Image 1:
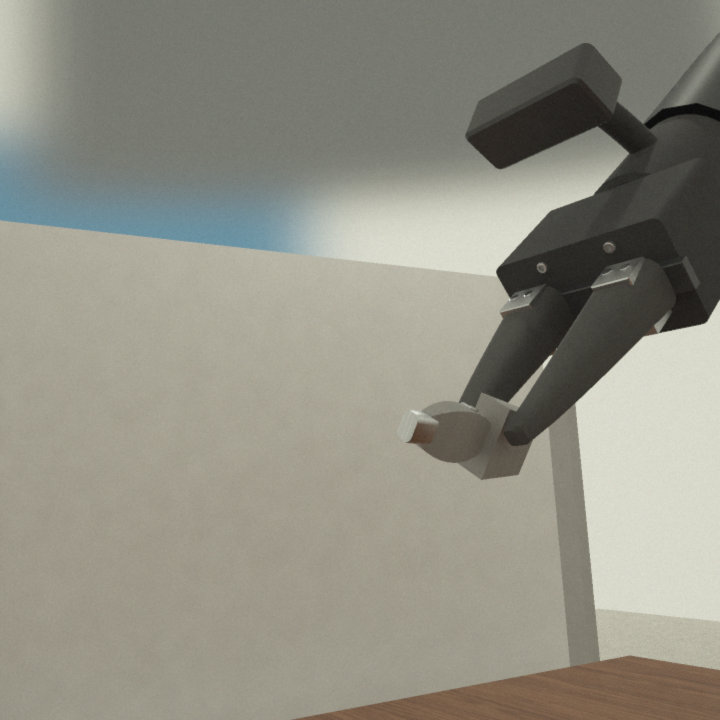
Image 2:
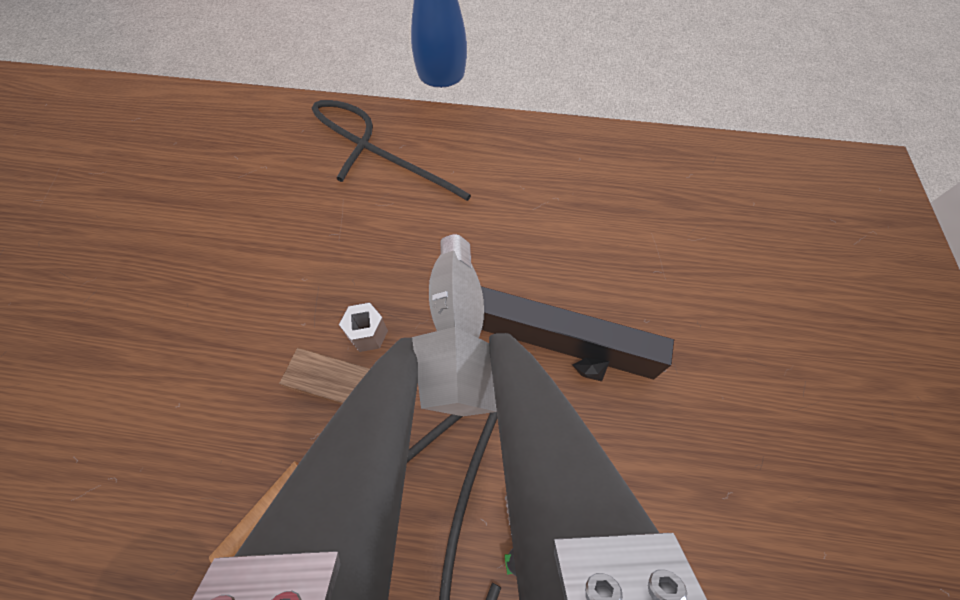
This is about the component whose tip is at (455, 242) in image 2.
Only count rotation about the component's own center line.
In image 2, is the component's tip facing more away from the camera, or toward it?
Away

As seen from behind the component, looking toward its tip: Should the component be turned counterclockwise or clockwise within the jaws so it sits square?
Clockwise

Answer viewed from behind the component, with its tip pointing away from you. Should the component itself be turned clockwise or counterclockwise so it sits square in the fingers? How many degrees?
Clockwise, 31°

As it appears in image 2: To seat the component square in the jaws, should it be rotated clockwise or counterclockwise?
Clockwise

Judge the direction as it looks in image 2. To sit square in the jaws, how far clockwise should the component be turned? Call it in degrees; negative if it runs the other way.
31
